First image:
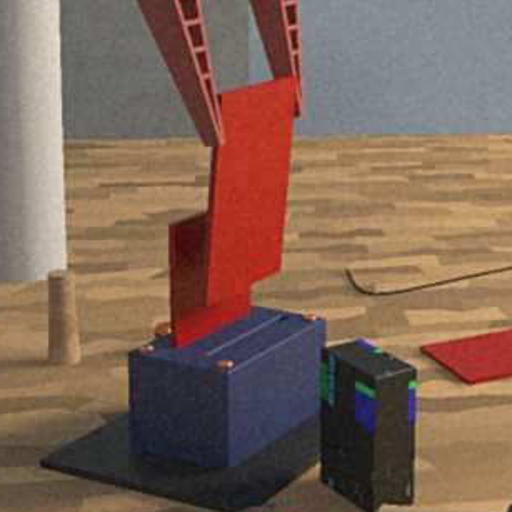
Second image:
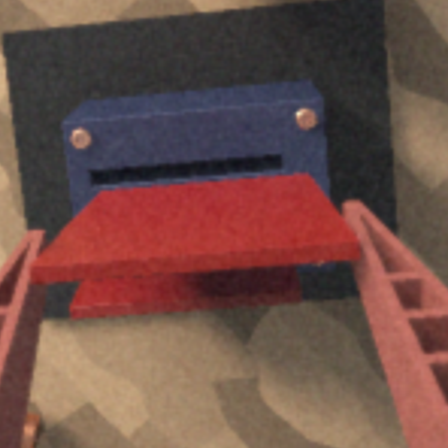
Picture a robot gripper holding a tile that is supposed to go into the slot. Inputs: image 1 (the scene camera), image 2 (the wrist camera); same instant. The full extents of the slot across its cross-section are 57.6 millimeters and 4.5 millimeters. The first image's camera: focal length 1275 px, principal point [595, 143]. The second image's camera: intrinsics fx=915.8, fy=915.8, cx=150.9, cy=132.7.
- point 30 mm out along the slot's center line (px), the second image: [181, 195]
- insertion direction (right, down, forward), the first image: [-0.05, 0.98, 0.20]
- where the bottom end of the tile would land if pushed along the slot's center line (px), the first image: [242, 339]
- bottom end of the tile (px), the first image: [242, 287]
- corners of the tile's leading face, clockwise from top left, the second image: [101, 191], [308, 173], [309, 185], [102, 202]
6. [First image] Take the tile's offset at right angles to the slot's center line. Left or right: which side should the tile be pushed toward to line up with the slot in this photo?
right
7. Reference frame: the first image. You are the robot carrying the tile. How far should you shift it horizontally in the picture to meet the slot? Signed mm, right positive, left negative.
+3 mm
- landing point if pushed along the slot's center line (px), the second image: [206, 168]
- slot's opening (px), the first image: [249, 334]
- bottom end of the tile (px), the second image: [204, 188]
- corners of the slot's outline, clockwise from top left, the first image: [207, 354], [281, 315], [289, 317], [215, 356]
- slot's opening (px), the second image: [186, 171]
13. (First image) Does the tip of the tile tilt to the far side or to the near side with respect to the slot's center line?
far side
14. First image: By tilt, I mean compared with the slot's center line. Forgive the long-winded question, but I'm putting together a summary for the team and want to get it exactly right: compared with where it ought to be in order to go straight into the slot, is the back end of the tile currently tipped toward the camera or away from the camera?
Toward
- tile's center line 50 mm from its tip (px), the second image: [199, 218]
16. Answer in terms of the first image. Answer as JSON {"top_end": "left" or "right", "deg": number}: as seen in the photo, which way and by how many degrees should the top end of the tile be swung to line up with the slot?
{"top_end": "left", "deg": 5}
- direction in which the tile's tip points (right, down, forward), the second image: [0.08, -0.07, 0.99]
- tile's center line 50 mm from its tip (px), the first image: [250, 182]
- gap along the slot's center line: 25 mm
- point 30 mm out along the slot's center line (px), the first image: [249, 272]
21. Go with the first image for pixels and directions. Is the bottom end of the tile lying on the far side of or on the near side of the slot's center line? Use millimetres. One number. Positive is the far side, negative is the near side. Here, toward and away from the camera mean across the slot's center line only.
-5
